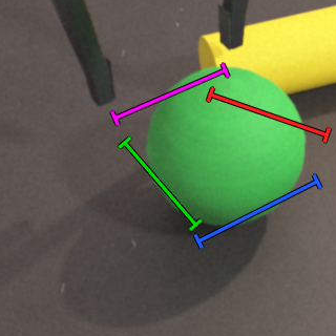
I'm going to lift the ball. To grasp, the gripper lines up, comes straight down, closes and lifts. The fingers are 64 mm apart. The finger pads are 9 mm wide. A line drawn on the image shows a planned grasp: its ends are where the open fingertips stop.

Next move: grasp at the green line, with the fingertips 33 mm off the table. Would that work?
No
